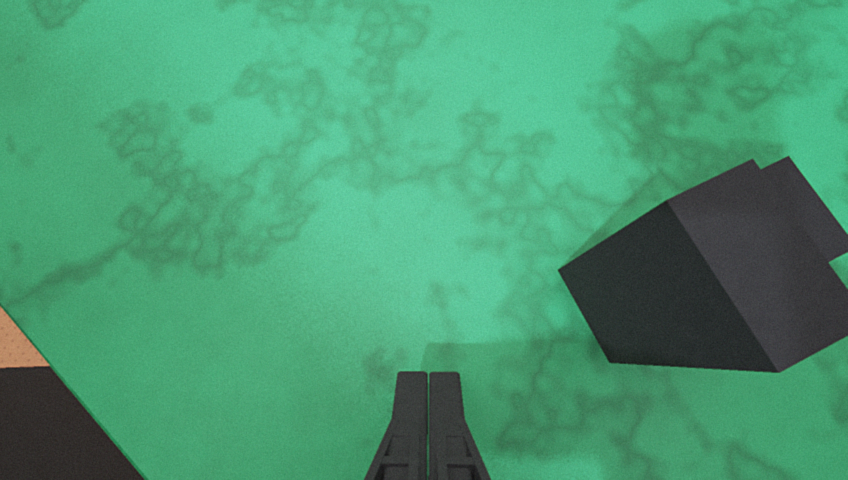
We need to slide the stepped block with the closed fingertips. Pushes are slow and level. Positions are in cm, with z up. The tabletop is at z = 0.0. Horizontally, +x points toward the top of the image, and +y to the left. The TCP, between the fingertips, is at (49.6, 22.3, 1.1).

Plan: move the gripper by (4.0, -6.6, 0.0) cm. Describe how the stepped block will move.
It slides, and turns clockwise by about 10° (seen from above).

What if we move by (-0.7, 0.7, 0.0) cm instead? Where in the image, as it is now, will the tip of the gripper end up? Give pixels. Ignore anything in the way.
(404, 418)

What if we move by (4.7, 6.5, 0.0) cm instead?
(229, 242)

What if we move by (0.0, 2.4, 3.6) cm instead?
(321, 409)
